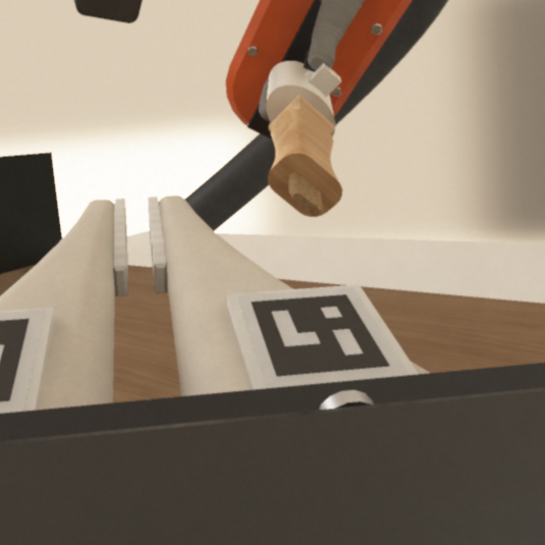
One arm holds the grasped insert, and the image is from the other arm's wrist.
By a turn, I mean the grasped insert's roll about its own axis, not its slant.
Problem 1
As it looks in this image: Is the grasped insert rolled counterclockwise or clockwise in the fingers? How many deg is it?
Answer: clockwise, 17°

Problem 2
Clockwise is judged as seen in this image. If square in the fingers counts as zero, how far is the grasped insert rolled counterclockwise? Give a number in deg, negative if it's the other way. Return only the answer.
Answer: -17

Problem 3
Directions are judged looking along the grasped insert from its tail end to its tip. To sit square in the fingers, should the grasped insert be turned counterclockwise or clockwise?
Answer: clockwise

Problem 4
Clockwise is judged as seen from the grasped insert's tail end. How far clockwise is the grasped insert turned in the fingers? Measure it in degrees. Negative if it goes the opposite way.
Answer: -17
